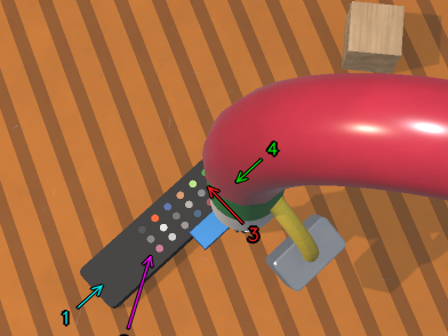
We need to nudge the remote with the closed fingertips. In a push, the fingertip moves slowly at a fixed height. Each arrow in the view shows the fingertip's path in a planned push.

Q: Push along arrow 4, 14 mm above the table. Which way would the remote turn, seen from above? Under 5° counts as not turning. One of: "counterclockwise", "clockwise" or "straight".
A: straight
